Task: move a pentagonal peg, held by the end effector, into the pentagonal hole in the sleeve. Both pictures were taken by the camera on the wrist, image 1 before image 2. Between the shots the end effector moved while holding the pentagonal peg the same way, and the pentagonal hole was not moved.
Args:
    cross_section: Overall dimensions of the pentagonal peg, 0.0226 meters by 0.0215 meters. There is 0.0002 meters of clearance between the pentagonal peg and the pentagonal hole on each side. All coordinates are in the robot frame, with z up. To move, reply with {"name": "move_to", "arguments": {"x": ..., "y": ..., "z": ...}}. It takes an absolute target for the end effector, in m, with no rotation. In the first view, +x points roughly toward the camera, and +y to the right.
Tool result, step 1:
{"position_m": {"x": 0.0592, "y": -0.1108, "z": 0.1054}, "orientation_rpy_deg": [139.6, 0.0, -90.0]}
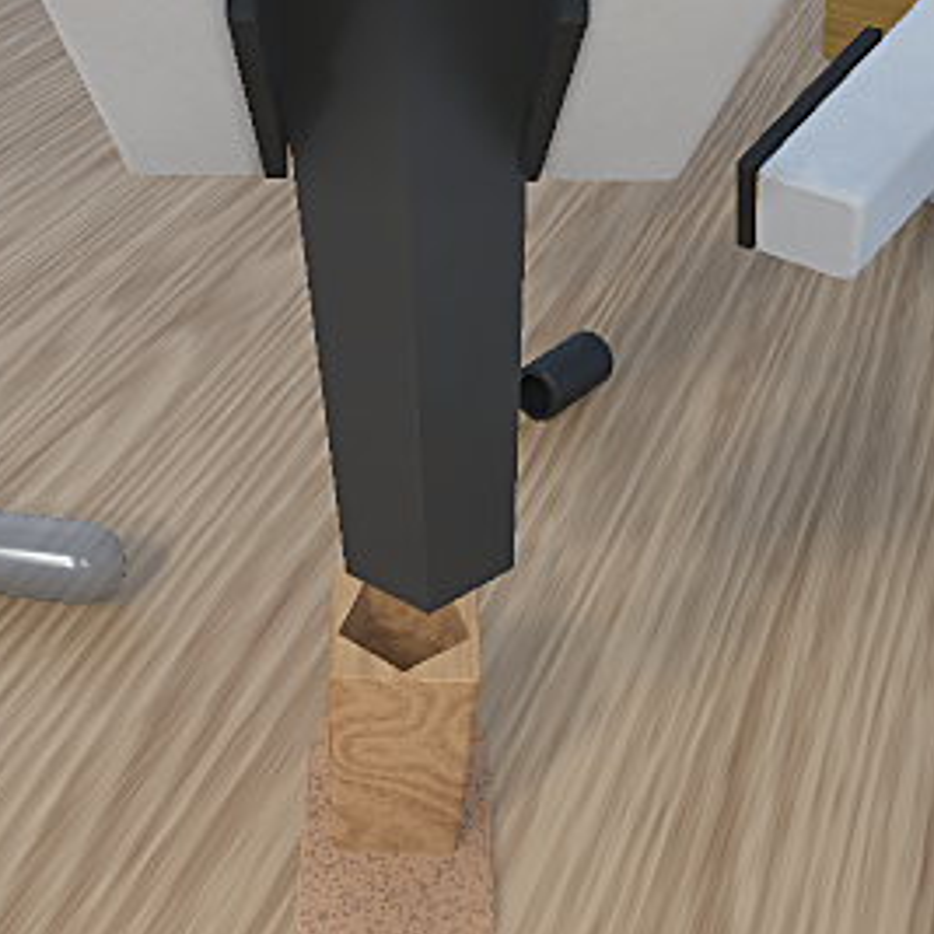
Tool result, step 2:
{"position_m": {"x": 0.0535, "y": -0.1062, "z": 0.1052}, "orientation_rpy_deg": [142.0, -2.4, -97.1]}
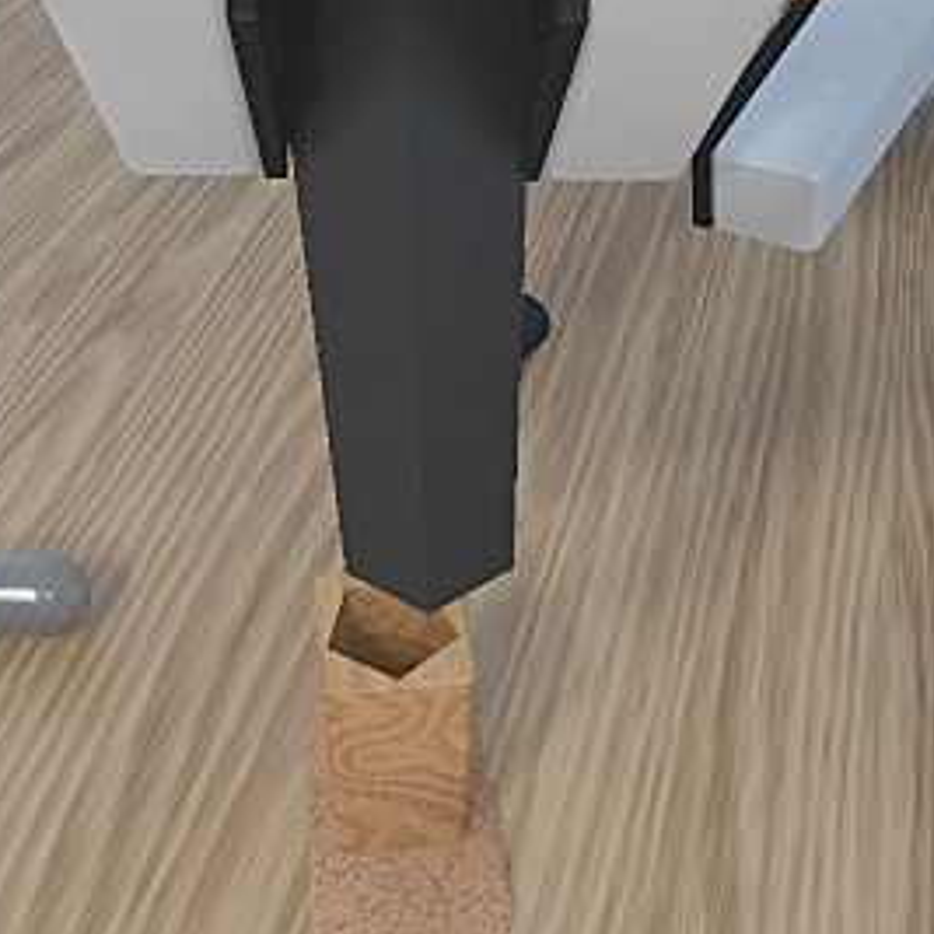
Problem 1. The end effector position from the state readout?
{"x": 0.0535, "y": -0.1062, "z": 0.1052}

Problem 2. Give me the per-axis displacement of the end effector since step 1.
{"x": -0.0057, "y": 0.0046, "z": -0.0002}
